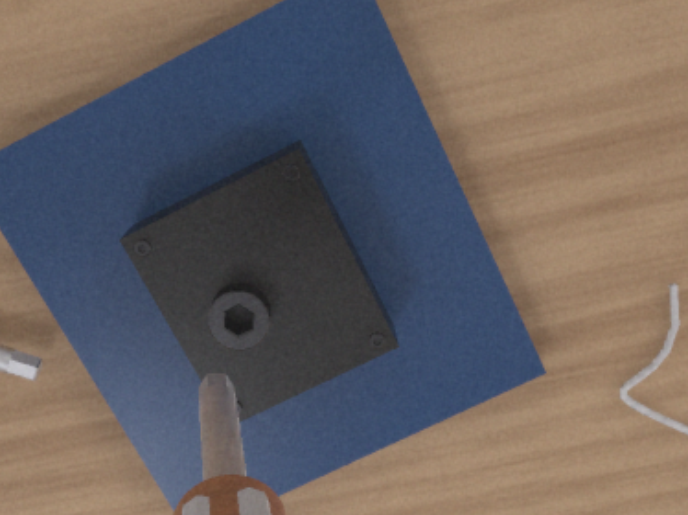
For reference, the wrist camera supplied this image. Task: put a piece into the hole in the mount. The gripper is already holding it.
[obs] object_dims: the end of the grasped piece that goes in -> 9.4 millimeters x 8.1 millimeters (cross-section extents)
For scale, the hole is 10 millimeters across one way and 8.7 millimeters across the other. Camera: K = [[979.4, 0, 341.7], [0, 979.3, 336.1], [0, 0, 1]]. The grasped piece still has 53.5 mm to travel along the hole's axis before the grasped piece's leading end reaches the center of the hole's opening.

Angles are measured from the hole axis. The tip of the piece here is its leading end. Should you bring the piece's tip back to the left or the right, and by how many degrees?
The right, 8°
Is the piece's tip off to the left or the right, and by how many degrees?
The left, 8°
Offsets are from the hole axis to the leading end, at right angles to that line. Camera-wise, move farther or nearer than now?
Nearer
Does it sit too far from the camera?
Yes.
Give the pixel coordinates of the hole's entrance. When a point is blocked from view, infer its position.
[238, 321]
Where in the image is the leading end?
[216, 386]
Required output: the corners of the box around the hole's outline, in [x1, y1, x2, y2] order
[224, 306, 252, 335]
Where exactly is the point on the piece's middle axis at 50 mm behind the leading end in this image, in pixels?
[224, 473]
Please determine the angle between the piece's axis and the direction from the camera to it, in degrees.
22 deg
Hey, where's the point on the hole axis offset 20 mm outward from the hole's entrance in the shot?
[232, 341]
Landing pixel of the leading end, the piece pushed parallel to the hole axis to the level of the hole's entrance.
[233, 326]
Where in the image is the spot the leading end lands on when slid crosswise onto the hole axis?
[222, 381]
